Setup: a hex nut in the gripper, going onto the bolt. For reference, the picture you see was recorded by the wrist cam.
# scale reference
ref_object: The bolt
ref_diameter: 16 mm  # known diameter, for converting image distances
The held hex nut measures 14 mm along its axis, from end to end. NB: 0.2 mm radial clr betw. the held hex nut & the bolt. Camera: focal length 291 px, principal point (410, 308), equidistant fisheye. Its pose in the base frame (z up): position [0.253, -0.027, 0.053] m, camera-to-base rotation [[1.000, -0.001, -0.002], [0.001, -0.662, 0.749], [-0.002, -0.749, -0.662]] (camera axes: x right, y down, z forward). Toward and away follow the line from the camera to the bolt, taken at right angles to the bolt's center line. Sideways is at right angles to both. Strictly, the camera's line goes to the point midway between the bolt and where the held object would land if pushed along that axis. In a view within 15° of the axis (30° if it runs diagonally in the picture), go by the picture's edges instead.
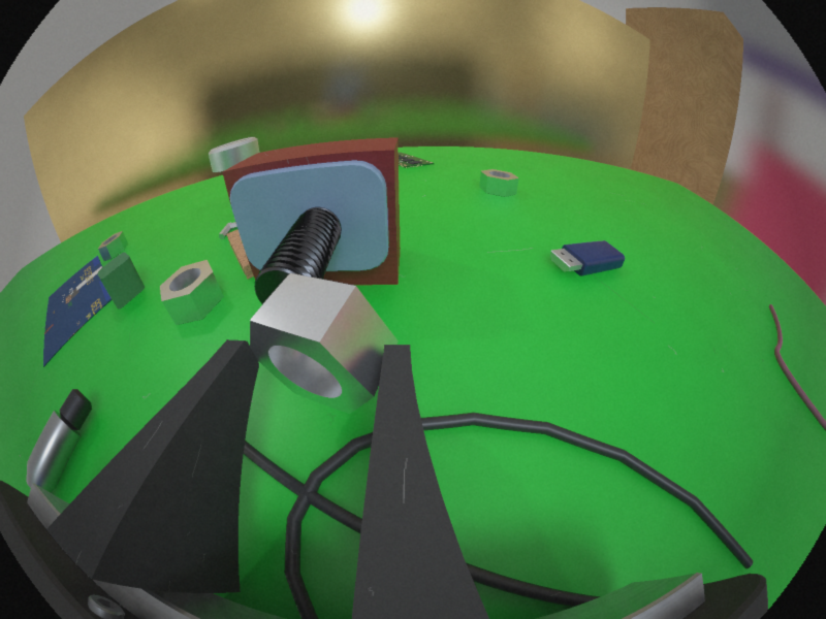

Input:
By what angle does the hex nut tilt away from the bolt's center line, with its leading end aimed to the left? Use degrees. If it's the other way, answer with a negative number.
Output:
-13
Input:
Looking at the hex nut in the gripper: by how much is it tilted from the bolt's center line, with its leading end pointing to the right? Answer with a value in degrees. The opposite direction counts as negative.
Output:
13
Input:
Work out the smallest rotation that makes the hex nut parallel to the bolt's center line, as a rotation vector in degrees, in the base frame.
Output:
[-3, 0, 17]
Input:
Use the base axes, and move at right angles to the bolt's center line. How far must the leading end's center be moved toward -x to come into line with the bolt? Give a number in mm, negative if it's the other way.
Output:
13.9
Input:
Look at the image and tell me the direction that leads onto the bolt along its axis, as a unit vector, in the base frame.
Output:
[0.00, 1.00, 0.00]
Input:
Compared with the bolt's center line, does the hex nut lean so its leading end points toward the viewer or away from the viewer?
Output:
Toward
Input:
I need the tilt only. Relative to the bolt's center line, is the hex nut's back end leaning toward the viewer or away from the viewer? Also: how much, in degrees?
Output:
12° away
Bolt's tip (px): (282, 295)
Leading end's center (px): (334, 324)
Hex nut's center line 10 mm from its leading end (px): (312, 359)
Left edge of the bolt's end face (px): (255, 284)
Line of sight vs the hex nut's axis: 57°
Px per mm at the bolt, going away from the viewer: 3.0
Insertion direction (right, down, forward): [0.00, -0.66, 0.75]
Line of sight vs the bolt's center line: 45°
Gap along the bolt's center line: 6.3 mm
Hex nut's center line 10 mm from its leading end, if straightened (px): (325, 360)
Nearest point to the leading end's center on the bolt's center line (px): (273, 313)
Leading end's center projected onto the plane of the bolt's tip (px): (339, 305)
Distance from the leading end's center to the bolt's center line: 14.2 mm
